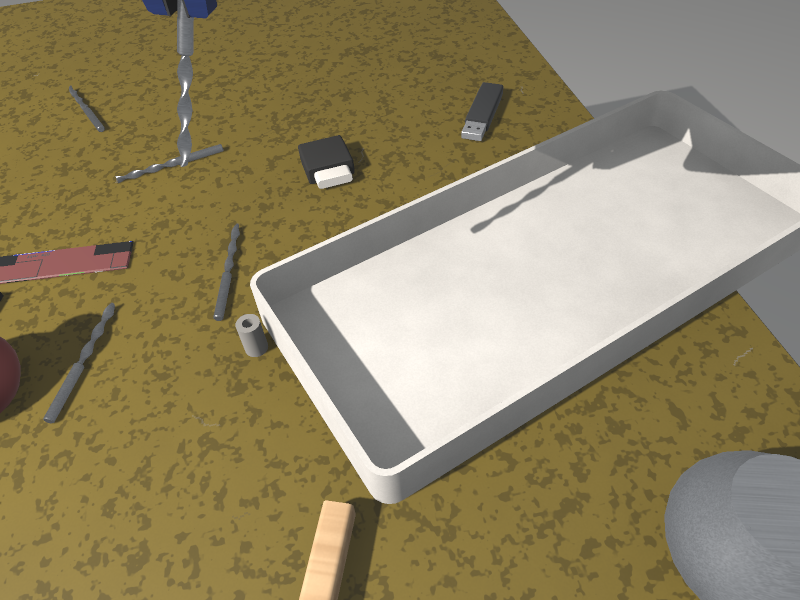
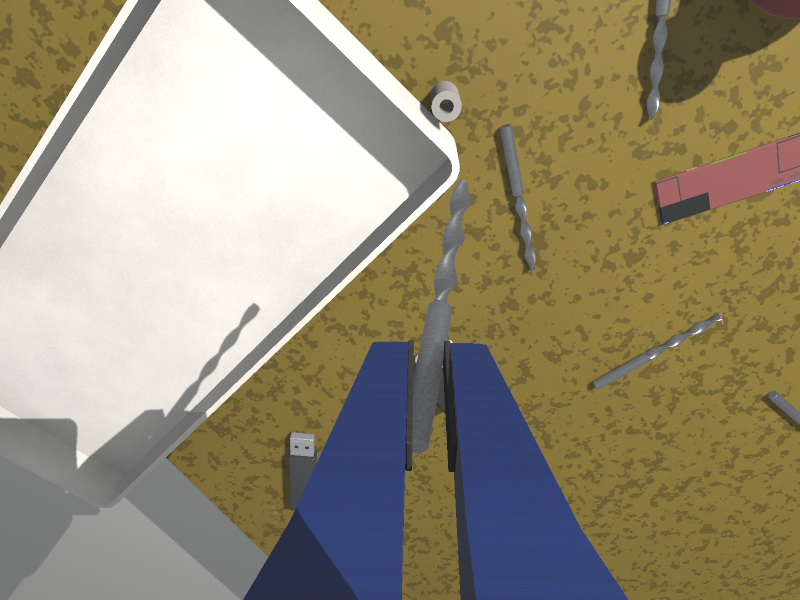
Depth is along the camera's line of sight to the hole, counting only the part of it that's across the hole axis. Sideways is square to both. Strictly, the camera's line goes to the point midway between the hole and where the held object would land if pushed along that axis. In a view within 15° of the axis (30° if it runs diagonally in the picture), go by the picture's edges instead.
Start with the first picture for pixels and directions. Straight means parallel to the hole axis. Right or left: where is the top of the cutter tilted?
right
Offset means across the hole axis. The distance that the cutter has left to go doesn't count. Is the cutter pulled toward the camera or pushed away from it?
pulled
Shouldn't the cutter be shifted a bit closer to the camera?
No
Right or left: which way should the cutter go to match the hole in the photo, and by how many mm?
Right, 1 mm
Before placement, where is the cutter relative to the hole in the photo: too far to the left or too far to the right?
It's too far to the left.
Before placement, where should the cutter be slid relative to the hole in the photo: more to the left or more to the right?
It should be slid more to the right.
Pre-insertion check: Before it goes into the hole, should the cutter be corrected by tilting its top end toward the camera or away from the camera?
Its top end should be tilted 9° toward the camera.
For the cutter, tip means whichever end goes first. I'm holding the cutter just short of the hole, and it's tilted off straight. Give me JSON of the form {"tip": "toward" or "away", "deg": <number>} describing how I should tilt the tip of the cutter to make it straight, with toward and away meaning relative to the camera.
{"tip": "away", "deg": 9}
